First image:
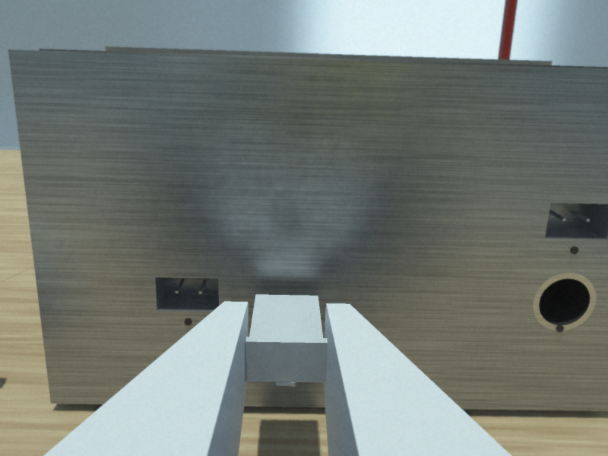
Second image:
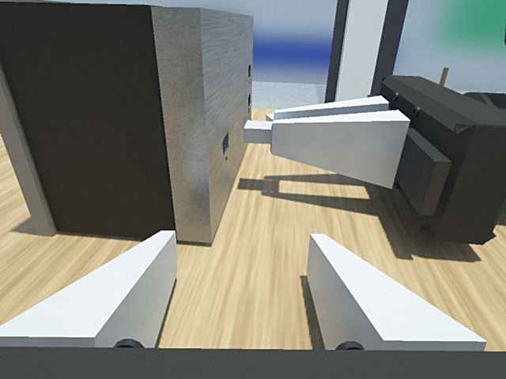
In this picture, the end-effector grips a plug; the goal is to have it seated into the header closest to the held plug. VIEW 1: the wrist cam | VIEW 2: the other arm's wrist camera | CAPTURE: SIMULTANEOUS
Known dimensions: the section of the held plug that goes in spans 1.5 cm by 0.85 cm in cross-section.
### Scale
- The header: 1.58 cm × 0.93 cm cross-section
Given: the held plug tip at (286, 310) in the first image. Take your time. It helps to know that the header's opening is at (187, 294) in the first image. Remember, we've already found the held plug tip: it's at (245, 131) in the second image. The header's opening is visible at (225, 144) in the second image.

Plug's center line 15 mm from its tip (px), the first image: (286, 340)
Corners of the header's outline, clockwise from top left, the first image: (155, 277), (218, 278), (218, 312), (156, 310)
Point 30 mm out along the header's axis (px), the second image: (286, 148)
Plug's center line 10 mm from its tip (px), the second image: (262, 132)
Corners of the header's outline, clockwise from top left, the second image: (228, 130), (228, 147), (222, 159), (222, 141)
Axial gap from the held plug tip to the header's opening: 7 mm
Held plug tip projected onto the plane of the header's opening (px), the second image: (234, 130)
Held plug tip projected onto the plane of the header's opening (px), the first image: (286, 299)
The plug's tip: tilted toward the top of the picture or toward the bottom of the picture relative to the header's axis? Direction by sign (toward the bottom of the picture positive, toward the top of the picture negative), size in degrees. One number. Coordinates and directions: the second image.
0
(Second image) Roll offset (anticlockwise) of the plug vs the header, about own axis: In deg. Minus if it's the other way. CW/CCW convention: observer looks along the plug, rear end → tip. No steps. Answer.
0
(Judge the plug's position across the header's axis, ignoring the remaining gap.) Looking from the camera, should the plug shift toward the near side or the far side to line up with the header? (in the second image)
Near side
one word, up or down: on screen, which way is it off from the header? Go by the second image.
up
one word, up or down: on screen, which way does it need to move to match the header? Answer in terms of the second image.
down
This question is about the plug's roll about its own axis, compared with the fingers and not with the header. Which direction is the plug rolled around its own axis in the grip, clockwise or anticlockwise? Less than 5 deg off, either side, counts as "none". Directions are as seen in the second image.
none
